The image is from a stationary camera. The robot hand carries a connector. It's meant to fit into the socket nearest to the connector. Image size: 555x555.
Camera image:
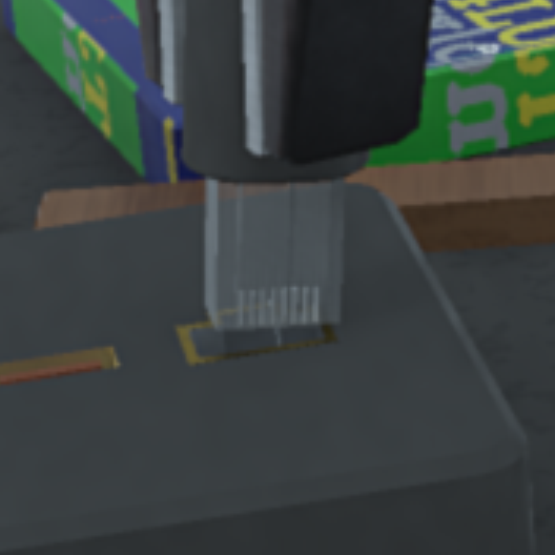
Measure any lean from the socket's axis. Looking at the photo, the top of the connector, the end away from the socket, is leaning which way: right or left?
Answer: right
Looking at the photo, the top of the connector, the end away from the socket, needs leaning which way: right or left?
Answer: left
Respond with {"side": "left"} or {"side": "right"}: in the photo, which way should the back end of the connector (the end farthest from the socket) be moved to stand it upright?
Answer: {"side": "left"}
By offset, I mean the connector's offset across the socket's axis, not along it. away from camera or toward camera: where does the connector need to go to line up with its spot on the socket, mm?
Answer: toward camera, 2.3 mm
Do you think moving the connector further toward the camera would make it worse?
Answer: No
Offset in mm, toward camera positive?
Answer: -2.3 mm
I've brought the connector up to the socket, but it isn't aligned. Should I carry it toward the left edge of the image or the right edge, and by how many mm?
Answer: The left edge, 1.6 mm
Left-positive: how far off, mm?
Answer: -1.6 mm
